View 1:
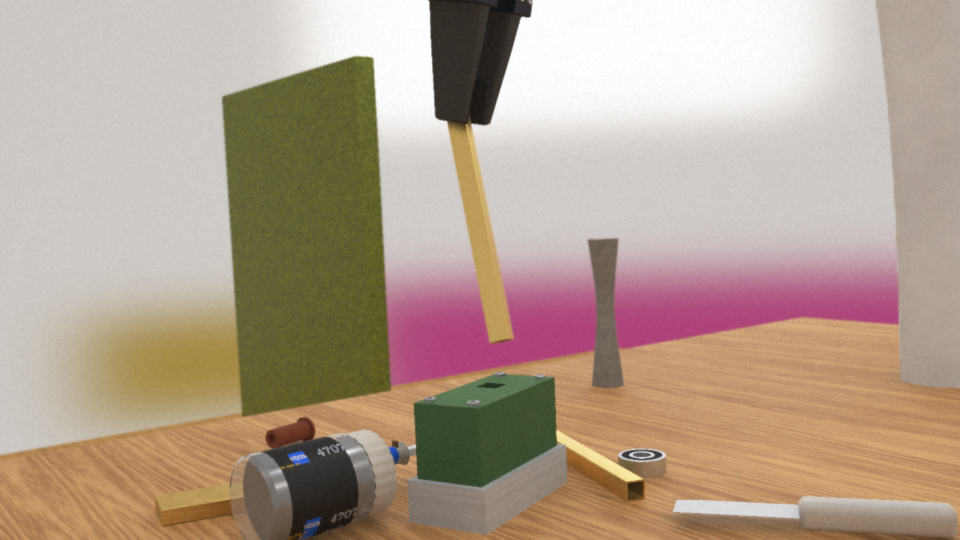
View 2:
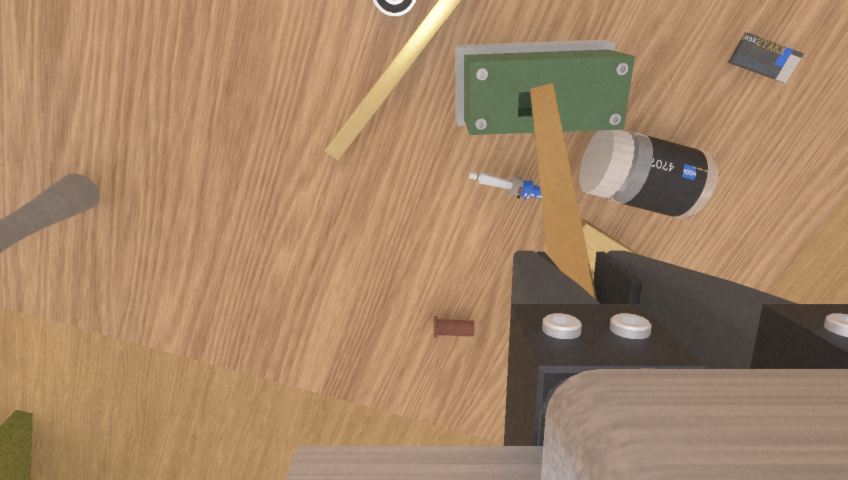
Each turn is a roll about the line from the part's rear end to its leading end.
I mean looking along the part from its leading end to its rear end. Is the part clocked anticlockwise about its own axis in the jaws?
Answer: no
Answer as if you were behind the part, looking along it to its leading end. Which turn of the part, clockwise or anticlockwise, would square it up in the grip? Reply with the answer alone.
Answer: clockwise
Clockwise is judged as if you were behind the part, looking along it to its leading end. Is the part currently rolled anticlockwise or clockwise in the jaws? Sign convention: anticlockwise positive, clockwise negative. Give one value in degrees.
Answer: 17
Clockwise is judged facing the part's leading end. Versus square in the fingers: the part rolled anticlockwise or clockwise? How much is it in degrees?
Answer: clockwise, 17°
